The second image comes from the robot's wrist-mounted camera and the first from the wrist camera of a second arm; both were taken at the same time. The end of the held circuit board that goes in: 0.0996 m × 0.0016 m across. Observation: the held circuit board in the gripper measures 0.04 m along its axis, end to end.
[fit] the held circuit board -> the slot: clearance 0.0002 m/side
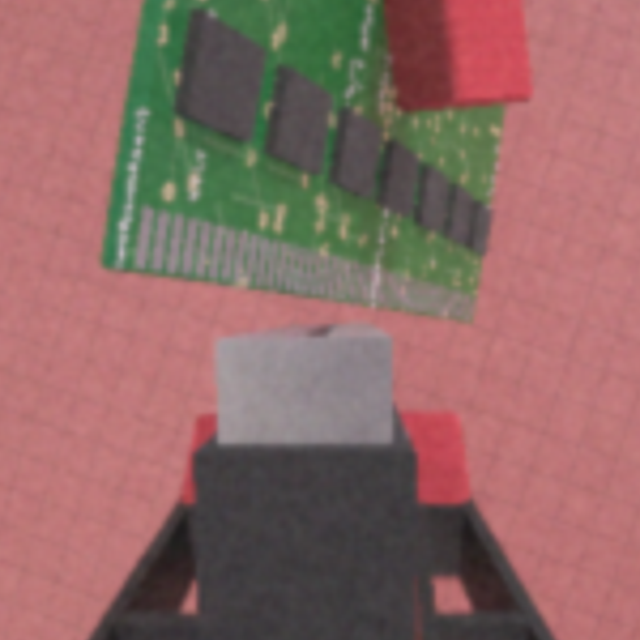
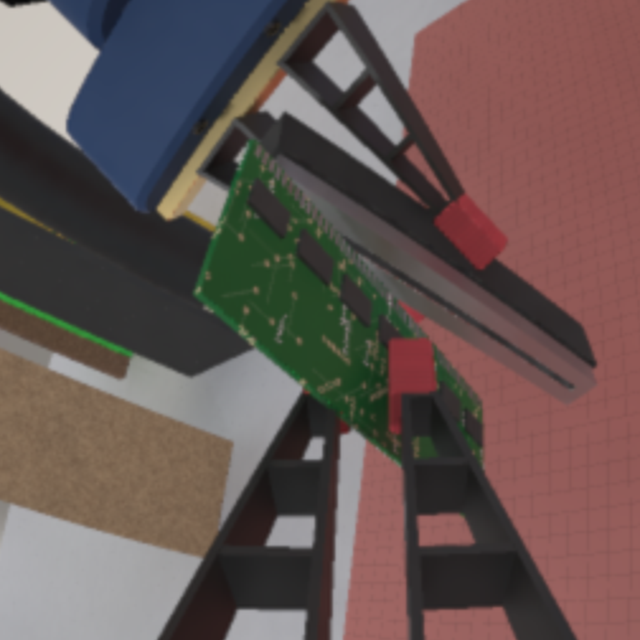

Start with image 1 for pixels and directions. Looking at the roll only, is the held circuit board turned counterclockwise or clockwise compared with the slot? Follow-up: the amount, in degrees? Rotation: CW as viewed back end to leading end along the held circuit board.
clockwise, 18 degrees
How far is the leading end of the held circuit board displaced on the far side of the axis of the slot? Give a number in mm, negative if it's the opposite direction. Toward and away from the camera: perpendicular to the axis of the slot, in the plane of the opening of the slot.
-16.5
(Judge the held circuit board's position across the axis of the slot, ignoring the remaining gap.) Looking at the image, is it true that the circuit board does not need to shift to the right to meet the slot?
Yes
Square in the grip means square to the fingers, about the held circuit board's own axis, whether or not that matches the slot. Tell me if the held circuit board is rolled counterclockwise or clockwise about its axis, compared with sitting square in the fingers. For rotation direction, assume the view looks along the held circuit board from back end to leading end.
counterclockwise
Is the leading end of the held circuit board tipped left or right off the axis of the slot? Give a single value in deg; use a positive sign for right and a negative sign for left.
-9
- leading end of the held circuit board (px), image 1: x=366, y=306
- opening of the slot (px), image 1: x=326, y=327
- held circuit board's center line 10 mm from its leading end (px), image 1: x=381, y=210
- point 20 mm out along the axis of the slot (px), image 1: x=325, y=158
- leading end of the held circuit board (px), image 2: x=389, y=295
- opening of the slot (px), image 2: x=452, y=309
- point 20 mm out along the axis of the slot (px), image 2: x=463, y=370
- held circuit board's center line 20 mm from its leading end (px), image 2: x=384, y=365
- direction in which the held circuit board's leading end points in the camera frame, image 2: [0.05, -0.81, 0.58]
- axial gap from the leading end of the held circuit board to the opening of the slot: 2.3 mm
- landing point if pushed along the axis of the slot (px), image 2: x=388, y=288
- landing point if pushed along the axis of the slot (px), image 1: x=366, y=329
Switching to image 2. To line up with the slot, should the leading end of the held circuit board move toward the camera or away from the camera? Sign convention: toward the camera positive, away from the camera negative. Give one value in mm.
-9.4
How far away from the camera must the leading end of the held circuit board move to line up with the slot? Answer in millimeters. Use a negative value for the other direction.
9.4
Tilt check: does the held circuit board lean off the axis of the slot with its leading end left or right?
right
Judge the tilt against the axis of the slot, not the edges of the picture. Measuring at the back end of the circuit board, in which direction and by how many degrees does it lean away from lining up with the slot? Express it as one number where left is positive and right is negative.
+7°
